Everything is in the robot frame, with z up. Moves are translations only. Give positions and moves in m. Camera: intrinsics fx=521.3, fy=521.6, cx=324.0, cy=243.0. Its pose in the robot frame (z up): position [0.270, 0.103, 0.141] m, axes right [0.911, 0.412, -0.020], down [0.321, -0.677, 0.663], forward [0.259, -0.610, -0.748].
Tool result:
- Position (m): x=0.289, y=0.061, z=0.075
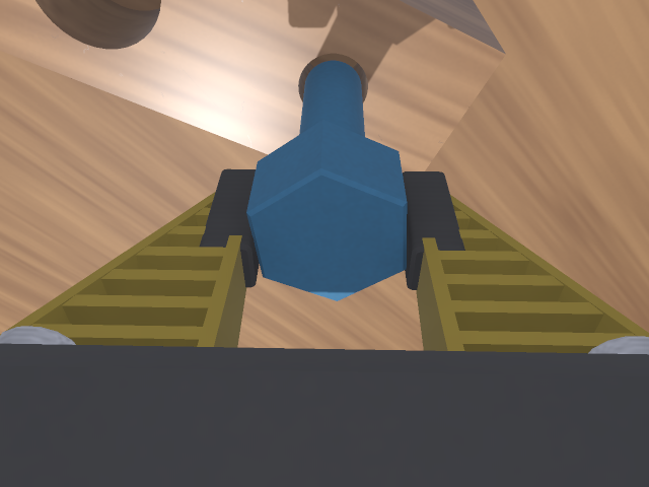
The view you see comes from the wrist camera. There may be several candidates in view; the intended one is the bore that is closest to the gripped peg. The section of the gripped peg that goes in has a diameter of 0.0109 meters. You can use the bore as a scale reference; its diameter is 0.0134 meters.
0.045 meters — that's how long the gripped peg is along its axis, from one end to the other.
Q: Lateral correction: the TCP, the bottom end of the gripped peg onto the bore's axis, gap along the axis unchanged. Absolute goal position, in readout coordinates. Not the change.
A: x=0.289, y=0.061, z=0.075

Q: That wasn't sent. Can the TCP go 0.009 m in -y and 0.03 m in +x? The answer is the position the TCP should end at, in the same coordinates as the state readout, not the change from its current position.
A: x=0.319, y=0.052, z=0.075
